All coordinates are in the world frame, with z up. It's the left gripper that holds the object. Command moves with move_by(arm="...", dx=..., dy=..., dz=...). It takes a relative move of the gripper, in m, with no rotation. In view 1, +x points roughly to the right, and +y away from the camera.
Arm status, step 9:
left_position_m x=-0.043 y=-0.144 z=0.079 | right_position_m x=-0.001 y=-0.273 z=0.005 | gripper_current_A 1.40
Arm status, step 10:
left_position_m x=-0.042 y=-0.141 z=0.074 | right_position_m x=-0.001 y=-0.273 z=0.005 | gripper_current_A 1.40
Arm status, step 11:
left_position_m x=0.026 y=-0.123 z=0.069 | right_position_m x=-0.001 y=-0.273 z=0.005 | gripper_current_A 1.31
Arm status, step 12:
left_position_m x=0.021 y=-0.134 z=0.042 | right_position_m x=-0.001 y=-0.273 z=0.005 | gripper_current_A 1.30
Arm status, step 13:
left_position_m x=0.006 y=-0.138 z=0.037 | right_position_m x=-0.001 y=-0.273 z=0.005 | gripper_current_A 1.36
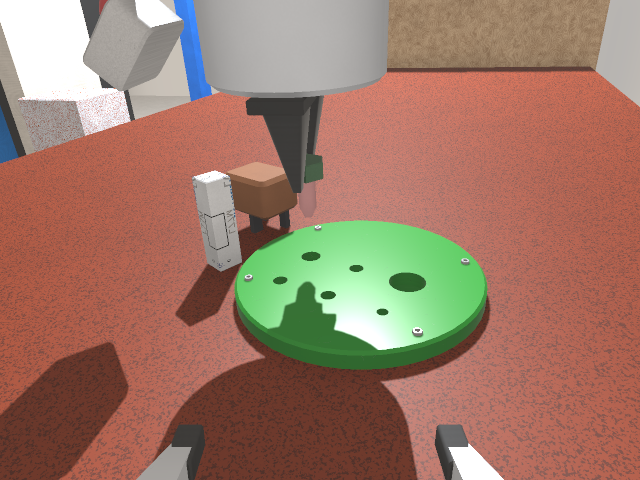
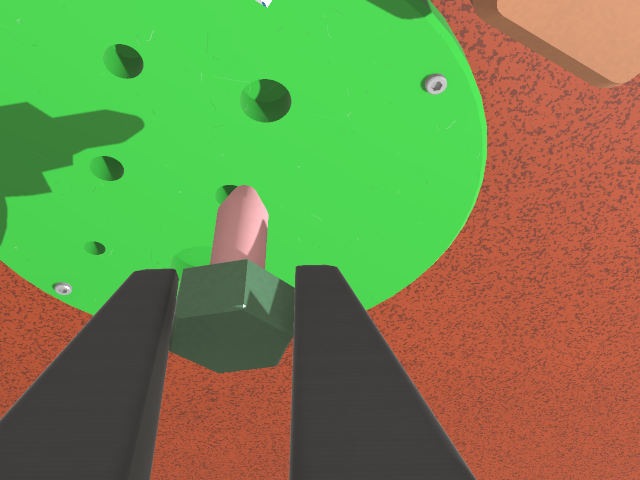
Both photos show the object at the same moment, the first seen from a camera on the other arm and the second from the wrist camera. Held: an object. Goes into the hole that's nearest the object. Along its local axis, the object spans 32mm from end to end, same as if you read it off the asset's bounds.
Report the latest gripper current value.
1.36 A
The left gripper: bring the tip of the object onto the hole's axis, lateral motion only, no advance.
move_by(arm="left", dx=0.000, dy=0.004, dz=0.000)
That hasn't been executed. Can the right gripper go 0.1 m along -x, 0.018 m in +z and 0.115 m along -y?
move_by(arm="right", dx=-0.100, dy=-0.115, dz=0.018)
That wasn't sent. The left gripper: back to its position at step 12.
move_by(arm="left", dx=0.015, dy=0.004, dz=0.005)
